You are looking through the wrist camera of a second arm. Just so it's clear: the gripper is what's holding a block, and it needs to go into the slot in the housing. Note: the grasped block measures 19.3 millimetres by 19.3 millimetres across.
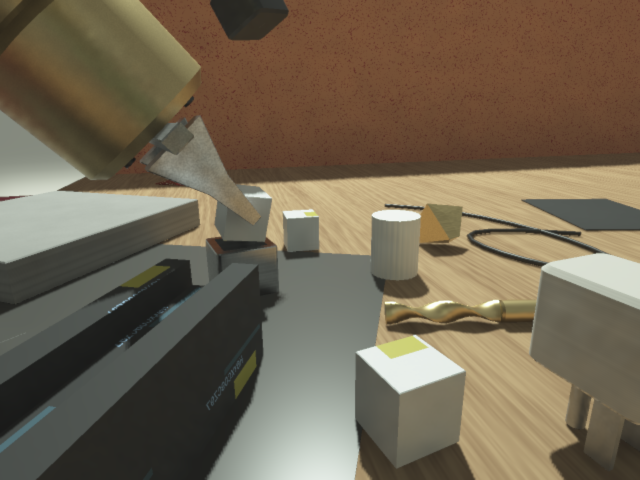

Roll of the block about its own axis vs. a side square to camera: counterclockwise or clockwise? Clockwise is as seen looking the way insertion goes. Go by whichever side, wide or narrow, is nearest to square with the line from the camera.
Counterclockwise

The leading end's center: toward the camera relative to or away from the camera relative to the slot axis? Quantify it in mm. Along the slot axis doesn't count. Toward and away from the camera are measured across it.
Away, 0.9 mm

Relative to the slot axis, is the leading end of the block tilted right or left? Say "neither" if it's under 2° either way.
Left

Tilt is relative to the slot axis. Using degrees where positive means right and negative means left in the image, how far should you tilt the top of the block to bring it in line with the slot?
-12°

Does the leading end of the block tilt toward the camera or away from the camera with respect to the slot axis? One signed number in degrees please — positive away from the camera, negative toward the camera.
+5

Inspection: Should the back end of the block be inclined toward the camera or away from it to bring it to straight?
The back end should be inclined 5° away from the camera.
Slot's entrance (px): (240, 242)
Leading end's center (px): (239, 233)
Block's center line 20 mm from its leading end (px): (245, 192)
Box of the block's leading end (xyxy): [214, 225, 264, 241]
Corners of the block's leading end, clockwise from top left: (214, 225), (253, 227), (264, 241), (223, 240)
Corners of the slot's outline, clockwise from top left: (214, 239), (254, 233), (267, 244), (223, 251)
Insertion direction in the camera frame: [0.01, 0.96, 0.29]
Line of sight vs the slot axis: 73°
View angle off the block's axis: 70°
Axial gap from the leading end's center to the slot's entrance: 3.9 mm
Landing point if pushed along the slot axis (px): (239, 241)
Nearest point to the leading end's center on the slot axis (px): (239, 233)
